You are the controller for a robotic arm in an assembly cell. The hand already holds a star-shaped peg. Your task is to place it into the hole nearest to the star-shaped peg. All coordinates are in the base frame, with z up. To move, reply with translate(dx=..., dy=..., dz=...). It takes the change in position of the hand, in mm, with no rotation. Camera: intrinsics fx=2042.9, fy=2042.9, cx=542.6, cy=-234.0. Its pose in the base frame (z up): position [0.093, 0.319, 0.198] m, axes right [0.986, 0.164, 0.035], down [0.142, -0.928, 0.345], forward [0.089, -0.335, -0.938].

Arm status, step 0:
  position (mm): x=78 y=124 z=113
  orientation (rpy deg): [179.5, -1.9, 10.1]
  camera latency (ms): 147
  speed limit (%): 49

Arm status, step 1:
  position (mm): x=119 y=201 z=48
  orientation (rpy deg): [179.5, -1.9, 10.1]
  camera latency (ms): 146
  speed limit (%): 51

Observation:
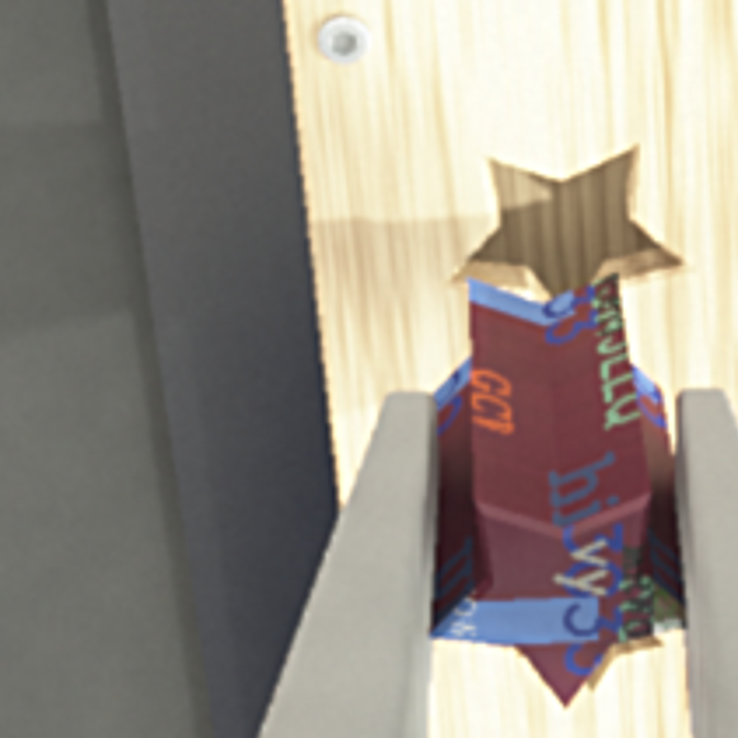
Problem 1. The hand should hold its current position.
translate(dx=0, dy=0, dz=0)
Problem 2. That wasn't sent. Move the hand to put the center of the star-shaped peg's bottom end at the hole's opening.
translate(dx=2, dy=6, dz=-11)
